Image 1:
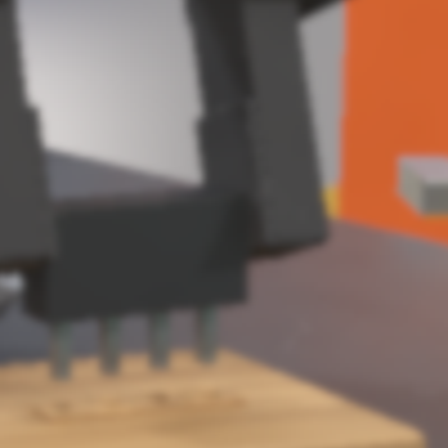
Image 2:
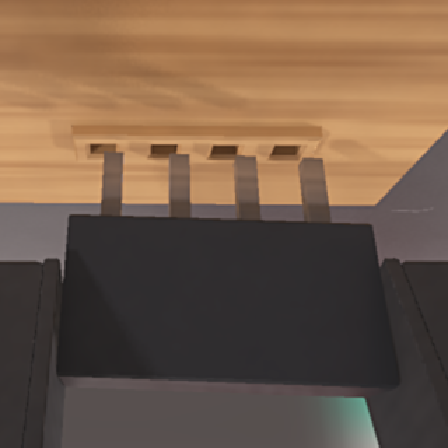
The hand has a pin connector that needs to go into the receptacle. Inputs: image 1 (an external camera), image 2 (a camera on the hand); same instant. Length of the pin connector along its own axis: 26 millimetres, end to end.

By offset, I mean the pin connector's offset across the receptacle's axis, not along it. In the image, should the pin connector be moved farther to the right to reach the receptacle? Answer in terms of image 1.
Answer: Yes

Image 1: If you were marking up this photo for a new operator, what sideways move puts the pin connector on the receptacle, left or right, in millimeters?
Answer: Right, 0.7 mm

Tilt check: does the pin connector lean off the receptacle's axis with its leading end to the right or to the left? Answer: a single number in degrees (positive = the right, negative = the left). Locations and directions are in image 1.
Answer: +1.5

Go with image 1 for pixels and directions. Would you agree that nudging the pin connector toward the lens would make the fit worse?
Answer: No

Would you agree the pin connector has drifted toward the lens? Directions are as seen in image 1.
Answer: No
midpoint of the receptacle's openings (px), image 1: [138, 398]
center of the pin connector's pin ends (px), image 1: [134, 370]
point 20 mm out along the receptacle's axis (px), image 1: [141, 263]
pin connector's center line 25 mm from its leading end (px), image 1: [134, 203]
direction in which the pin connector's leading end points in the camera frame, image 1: [0.02, 0.99, 0.14]
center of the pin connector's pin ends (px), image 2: [211, 159]
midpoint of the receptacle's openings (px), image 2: [194, 152]
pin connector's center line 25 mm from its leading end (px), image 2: [220, 377]
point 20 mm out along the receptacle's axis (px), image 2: [202, 307]
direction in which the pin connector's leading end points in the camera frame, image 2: [0.03, -0.87, 0.49]
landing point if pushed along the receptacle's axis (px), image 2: [210, 137]
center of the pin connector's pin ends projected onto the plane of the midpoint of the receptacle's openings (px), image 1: [134, 390]
